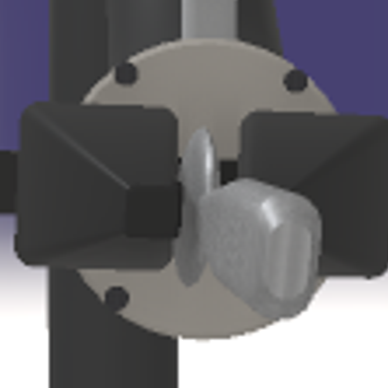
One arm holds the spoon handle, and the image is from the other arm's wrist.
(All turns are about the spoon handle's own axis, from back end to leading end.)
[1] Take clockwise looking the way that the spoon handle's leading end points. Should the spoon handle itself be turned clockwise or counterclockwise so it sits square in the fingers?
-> Clockwise
